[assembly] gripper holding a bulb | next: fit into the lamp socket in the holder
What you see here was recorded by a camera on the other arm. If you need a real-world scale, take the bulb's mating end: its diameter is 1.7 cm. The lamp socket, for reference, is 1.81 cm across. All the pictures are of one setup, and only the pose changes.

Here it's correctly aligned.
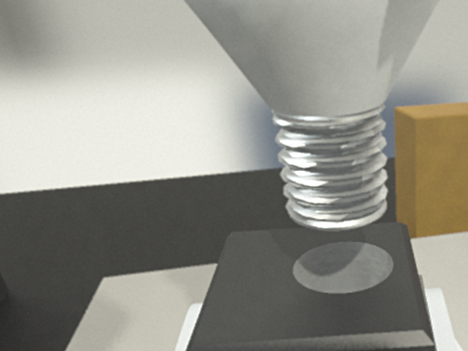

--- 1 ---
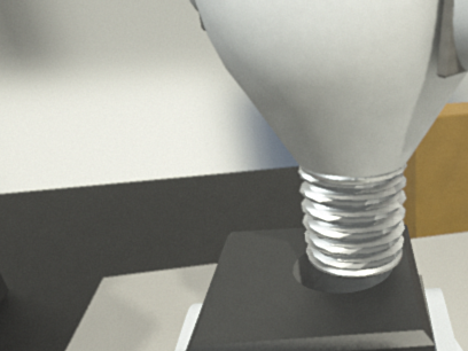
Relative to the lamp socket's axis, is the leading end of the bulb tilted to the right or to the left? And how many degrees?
2° left
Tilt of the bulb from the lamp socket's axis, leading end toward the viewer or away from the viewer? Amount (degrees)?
0°
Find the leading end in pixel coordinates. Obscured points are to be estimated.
(355, 255)

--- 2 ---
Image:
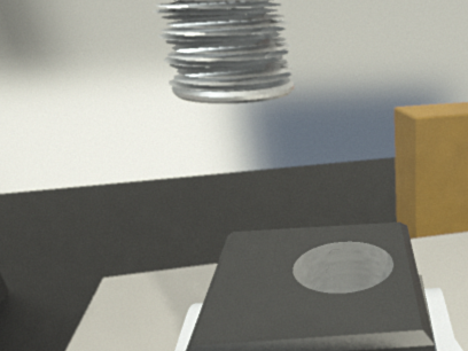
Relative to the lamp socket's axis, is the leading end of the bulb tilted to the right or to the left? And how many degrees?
2° left
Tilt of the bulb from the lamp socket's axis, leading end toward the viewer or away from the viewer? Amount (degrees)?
2° toward
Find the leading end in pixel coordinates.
(235, 92)

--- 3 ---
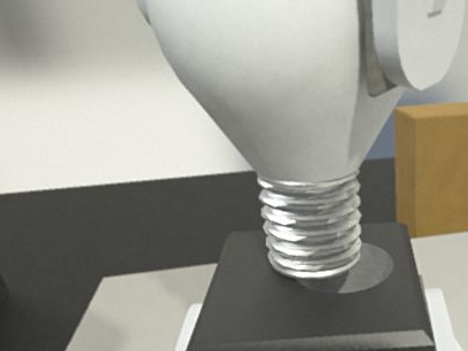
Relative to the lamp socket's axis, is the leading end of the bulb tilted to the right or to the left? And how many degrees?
2° left
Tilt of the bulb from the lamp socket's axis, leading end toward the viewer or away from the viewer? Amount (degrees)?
2° toward
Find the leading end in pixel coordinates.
(315, 259)

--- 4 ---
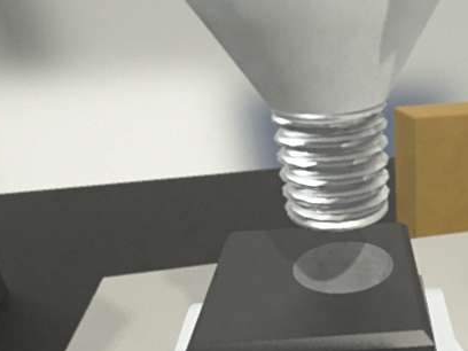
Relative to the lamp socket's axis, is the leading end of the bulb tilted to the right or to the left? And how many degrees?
0°
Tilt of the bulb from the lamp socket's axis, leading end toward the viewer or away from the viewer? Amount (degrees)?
0°
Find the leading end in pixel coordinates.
(338, 210)

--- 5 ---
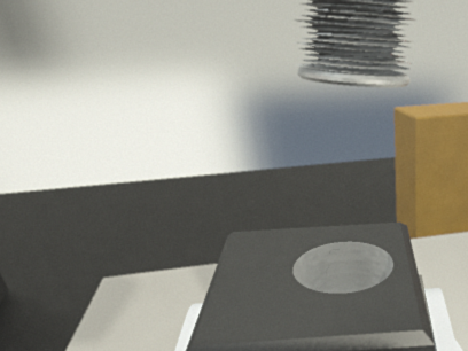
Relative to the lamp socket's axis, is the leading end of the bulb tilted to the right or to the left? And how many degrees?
6° left
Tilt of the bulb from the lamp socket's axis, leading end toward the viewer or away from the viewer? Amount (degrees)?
7° toward
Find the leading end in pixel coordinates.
(354, 81)

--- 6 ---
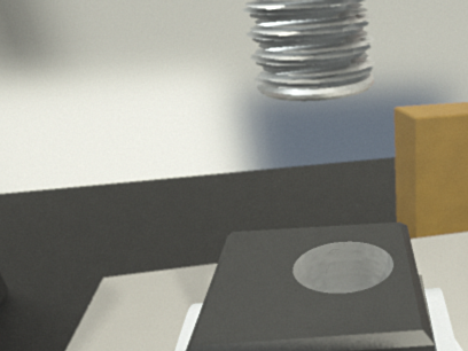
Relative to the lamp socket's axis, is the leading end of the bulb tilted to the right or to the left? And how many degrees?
0°
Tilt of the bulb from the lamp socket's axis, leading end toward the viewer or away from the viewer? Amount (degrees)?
0°
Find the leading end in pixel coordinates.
(316, 87)

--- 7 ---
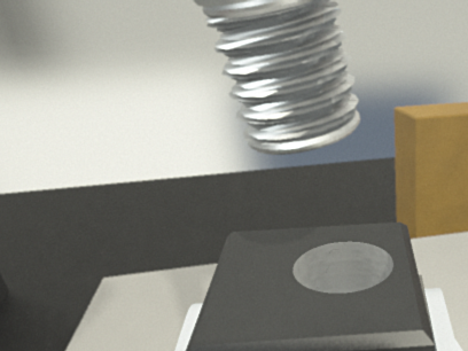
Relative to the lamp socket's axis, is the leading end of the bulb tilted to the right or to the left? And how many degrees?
7° right
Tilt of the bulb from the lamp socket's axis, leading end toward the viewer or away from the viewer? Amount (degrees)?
2° away
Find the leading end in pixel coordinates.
(304, 132)
